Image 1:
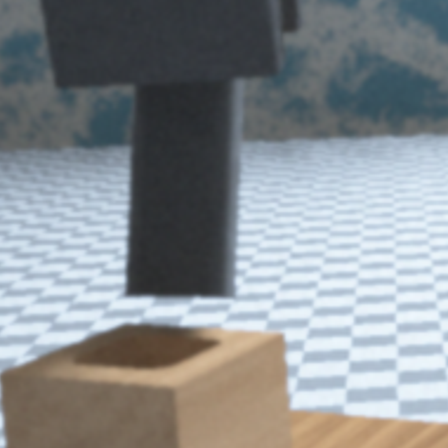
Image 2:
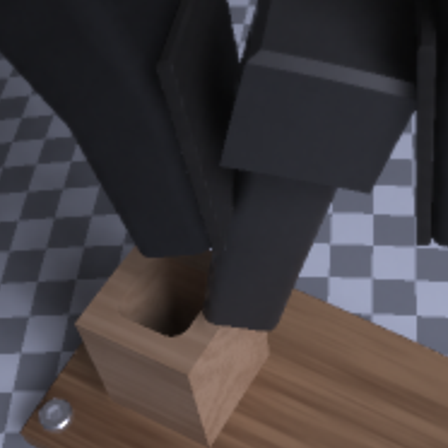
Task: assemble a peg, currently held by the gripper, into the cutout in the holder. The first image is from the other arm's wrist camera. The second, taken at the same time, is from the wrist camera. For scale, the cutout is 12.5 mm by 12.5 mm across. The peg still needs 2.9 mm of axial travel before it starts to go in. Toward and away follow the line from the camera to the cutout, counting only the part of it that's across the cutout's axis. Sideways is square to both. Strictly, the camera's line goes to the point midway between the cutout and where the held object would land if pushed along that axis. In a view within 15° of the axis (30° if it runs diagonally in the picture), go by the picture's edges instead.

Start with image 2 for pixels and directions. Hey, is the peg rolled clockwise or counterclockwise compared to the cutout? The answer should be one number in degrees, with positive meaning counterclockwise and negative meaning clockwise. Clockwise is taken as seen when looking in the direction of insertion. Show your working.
Across its leading end, its midline runs from (205, 289) to (280, 300)
Matched to the cutout, that would run from (211, 276) to (275, 314)
So it's rolled about 25° counterclockwise
So: +25
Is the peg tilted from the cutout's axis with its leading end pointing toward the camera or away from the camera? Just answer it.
Away
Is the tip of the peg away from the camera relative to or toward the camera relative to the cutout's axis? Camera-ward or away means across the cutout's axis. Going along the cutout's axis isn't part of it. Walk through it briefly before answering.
Image 2: leading end at (243, 294), cutout at (167, 295)
Image 1: leading end at (181, 298), cutout at (148, 351)
Let g be the gap along the axis, d the offset away from image 2's camera, and s the offset to the right in image 2
s ≈ 11.1 mm
In image 2 it looks -3.0 mm out along the axis: 0.6 g + 0.8 d - 0.06 s = -3.0
In image 1 it looks 5.7 mm out along the axis: 0.97 g - 0.02 d + 0.25 s = 5.7
Solving: g = 2.9 mm, d = -5.1 mm
So: Toward
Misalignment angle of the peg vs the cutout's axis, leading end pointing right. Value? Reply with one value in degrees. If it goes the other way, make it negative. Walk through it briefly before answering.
Leading end at (243, 294)
50 mm back along its center line: (332, 45)
If it were straight, that would be at (211, 11)
The difference has a component of 109.4 px right
At about 10.46 px/mm, that's 109.4 / 10.46 = 10.5 mm
Its back end leans asin(10.5 / 50) = 12° that way, so its leading end points left
So: -12
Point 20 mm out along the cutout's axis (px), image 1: (132, 167)
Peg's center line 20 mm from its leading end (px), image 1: (188, 126)
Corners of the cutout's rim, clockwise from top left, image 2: (156, 253), (223, 280), (179, 342), (111, 312)
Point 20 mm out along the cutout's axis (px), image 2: (144, 210)
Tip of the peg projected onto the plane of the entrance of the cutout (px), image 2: (244, 305)
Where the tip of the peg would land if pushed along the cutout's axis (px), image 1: (183, 322)
